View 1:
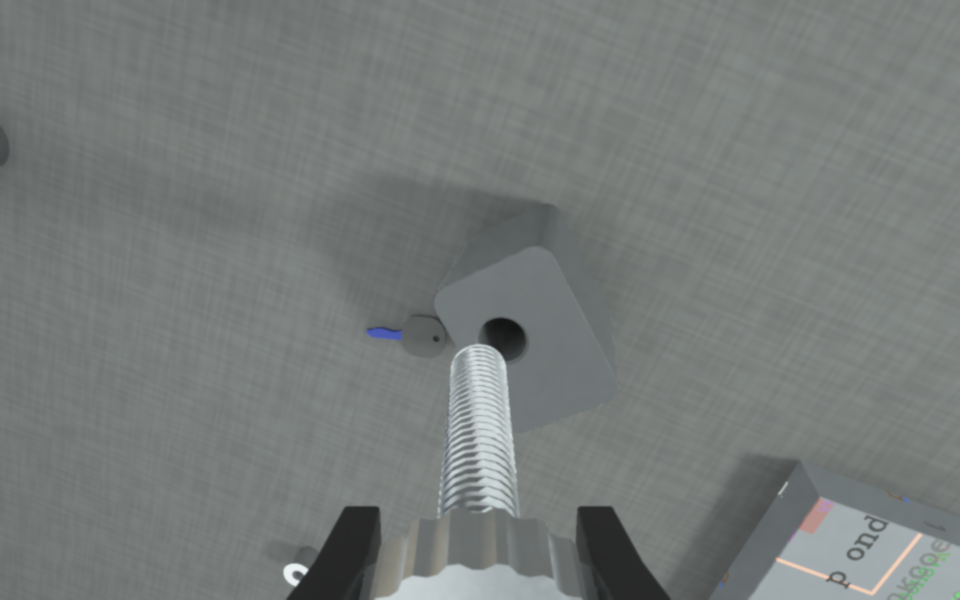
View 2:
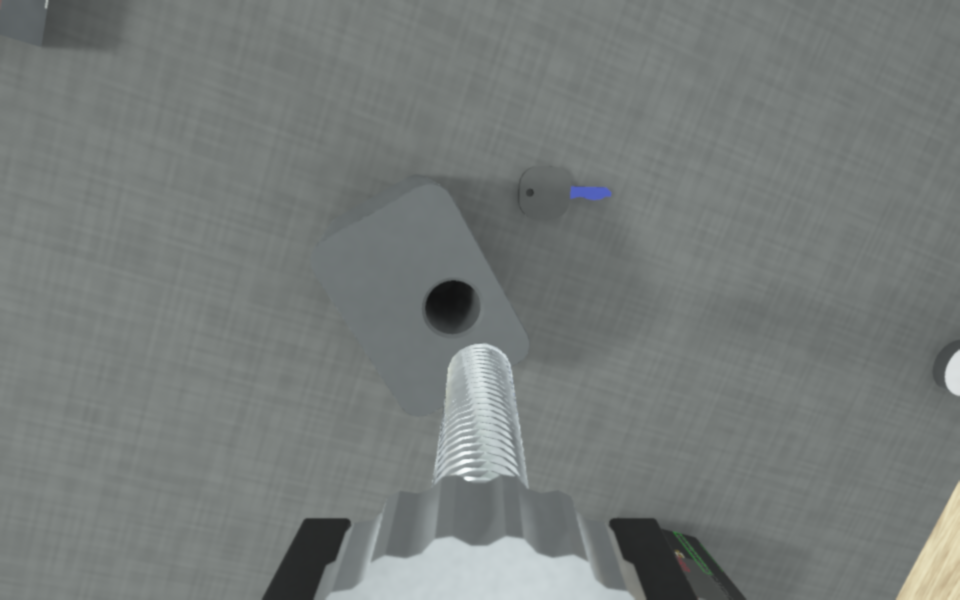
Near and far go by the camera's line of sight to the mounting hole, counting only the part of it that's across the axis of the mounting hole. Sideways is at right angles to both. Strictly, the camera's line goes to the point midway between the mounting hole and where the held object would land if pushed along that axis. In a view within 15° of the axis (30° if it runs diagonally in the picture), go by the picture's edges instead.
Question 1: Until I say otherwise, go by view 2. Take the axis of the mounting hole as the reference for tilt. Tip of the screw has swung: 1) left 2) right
2

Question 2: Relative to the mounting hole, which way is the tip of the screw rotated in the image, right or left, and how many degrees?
Right, 9 degrees

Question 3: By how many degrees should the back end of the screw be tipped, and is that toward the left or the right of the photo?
9°, toward the right.

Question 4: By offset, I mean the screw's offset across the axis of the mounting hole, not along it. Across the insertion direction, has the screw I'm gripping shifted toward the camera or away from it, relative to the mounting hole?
It has shifted away from the camera.
